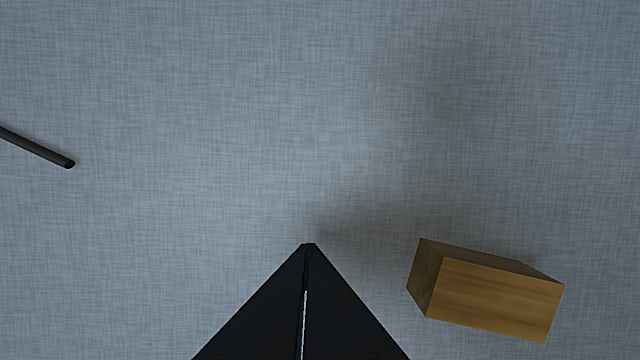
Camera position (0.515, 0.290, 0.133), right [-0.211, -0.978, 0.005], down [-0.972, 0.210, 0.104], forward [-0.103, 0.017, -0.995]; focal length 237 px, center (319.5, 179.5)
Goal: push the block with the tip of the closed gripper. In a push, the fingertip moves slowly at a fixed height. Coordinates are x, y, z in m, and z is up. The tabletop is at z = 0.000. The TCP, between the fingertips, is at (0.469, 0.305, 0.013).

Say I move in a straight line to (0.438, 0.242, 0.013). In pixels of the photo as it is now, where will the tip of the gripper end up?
(436, 276)

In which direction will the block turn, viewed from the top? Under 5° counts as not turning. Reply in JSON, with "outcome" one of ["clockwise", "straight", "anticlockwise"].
{"outcome": "straight"}

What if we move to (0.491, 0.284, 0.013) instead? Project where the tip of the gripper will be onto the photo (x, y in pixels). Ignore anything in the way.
(340, 197)

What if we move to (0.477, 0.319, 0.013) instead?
(279, 237)

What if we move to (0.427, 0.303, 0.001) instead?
(328, 305)

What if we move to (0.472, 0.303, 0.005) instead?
(311, 235)
